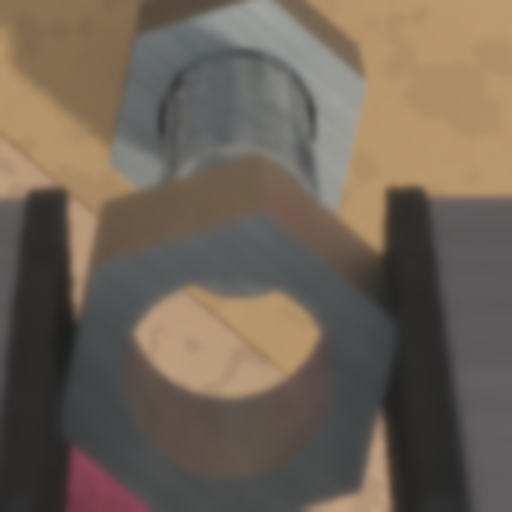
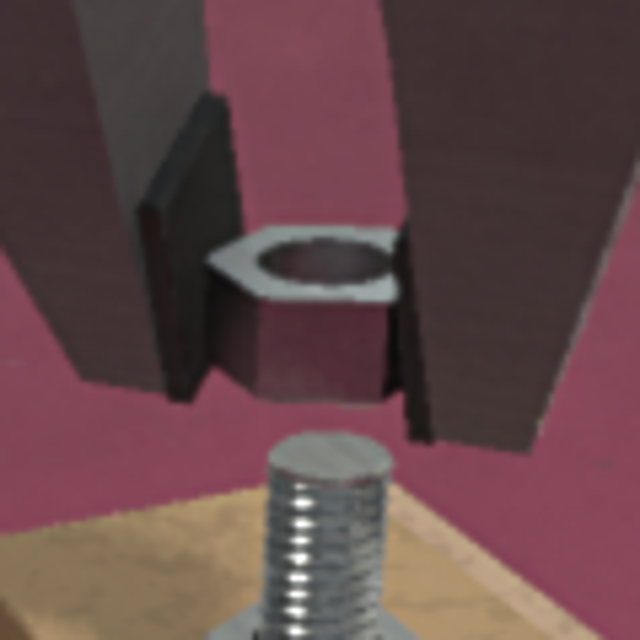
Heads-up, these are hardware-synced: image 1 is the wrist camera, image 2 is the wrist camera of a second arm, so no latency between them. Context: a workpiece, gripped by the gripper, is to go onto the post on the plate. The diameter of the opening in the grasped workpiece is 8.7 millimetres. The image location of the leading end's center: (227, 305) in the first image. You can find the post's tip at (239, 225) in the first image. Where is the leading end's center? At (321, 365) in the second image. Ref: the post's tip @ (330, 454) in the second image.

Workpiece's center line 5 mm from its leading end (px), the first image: (227, 358)
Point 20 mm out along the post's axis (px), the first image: (244, 443)
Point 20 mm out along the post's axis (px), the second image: (350, 148)
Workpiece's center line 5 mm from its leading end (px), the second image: (325, 289)
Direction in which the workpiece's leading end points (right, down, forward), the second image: [0.04, 0.87, 0.49]
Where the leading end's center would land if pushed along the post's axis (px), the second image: (315, 459)
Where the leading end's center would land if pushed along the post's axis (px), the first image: (226, 245)

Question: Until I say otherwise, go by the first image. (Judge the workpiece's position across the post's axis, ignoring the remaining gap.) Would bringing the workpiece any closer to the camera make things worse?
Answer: No
